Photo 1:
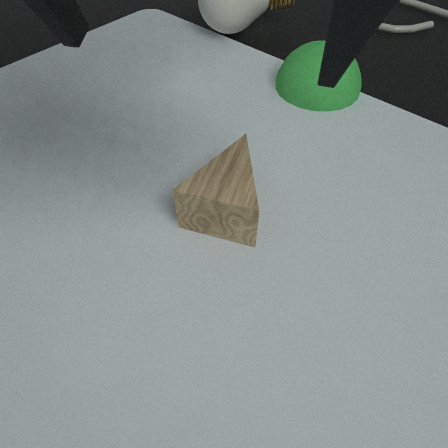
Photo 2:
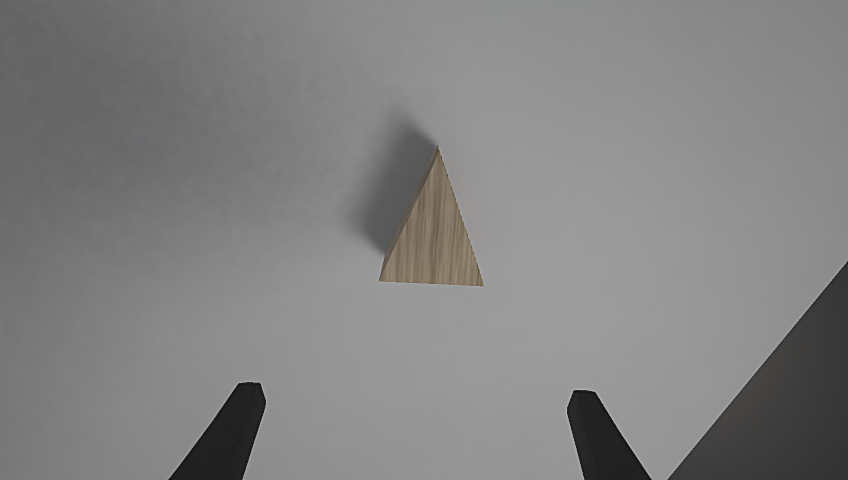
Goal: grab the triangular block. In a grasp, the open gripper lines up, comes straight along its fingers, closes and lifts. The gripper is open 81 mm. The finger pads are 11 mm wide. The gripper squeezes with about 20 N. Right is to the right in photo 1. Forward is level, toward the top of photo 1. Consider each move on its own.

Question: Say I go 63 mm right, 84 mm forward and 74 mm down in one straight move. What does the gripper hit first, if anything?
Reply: Nothing

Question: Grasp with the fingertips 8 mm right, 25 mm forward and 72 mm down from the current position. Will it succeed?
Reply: Yes.

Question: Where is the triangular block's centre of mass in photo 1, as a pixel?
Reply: (226, 195)

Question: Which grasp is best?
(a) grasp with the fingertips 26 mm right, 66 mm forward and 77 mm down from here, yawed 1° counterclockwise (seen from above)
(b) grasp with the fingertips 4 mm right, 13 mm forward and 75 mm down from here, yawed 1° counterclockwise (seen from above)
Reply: (b)

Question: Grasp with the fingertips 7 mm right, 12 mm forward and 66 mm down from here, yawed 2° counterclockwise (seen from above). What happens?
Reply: A finger catches its edge, and pushes it aside.

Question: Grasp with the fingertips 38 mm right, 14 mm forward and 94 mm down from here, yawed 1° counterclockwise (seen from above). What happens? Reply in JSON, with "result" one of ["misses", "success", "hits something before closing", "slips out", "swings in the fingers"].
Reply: {"result": "hits something before closing"}

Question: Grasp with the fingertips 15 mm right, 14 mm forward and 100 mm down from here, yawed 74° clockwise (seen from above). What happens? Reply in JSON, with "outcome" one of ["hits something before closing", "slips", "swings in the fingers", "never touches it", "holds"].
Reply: {"outcome": "hits something before closing"}

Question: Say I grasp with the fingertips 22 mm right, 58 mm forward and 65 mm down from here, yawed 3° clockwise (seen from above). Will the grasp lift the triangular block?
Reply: No

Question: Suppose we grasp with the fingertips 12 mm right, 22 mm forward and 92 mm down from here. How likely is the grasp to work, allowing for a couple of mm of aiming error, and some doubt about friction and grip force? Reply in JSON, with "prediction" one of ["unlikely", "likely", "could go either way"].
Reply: {"prediction": "likely"}
